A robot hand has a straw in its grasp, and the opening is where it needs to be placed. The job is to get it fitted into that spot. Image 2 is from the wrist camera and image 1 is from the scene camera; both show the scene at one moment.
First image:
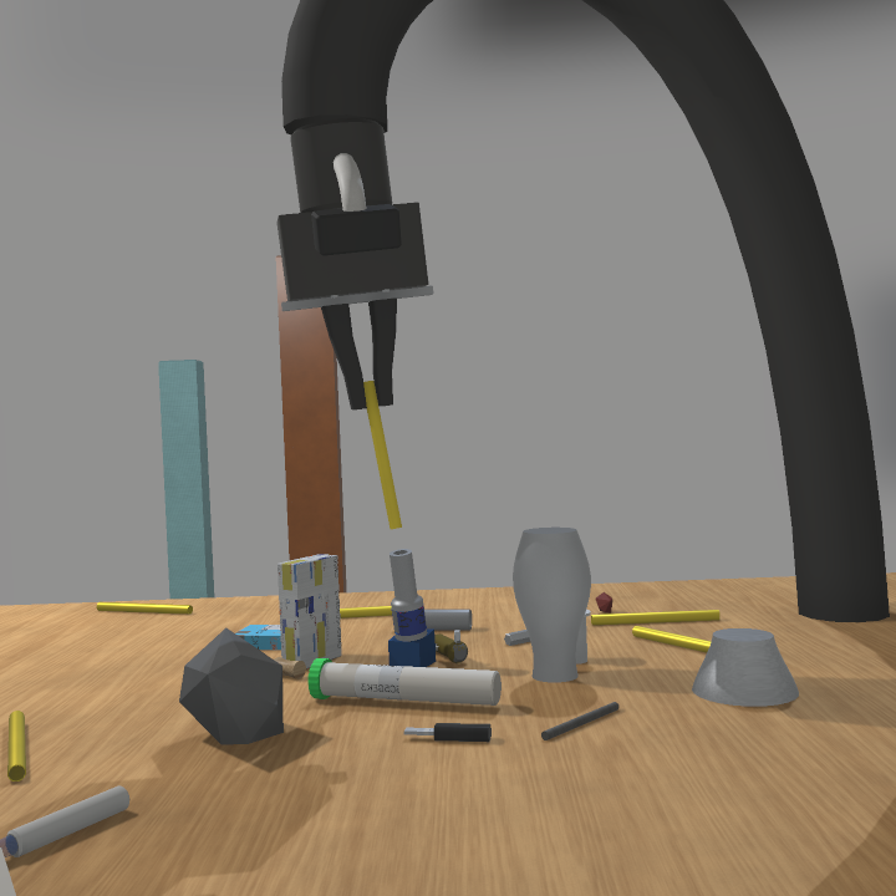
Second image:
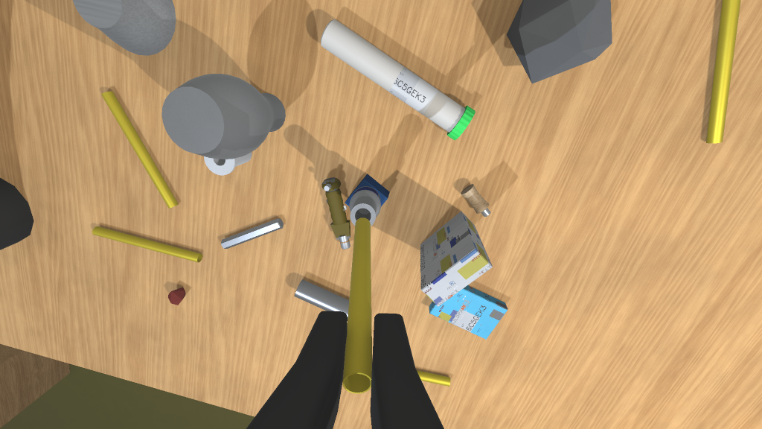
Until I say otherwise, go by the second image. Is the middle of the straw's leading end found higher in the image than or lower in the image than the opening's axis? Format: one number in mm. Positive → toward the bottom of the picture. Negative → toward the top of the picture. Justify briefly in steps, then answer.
Leading end at (362, 224), opening at (363, 216)
Gap along the axis ≈ 16.9 mm
Pushed straight in, it lands at (364, 218)
Its miss has a component of 2.1 px toward the bottom of the picture
Scale that way ≈ 1.63 px/mm
Offset = 2.1 / 1.63 = 1.3 mm
Answer: 1.3
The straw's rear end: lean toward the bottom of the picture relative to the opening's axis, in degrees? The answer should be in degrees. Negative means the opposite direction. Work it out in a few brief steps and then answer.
Leading end at (362, 224)
50 mm back along its center line: (361, 277)
If it were straight, that would be at (357, 251)
The difference has a component of 26.2 px toward the bottom of the picture
At about 2.3 px/mm, that's 26.2 / 2.3 = 11.4 mm
Its rear end leans asin(11.4 / 50) = 13° that way, so its leading end points toward the top of the picture
Answer: 13
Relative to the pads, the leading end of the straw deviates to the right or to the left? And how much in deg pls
Left, 3 deg
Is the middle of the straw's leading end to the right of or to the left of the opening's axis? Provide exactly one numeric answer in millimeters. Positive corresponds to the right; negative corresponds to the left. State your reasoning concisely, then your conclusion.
Leading end at (362, 224), opening at (363, 216)
Gap along the axis ≈ 16.9 mm
Pushed straight in, it lands at (364, 218)
Its miss has a component of 1.0 px to the right
Scale that way ≈ 1.66 px/mm
Offset = 1.0 / 1.66 = 0.6 mm
Answer: 0.6
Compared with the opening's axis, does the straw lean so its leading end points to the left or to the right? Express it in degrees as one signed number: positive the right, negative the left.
-1
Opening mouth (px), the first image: (400, 552)
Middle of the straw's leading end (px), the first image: (396, 528)
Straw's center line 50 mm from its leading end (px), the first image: (382, 455)
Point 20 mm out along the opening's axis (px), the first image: (396, 524)
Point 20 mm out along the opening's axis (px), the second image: (361, 223)
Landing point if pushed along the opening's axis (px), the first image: (399, 552)
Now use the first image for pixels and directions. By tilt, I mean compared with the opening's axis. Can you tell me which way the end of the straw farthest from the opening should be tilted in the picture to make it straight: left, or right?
Right
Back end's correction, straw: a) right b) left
a
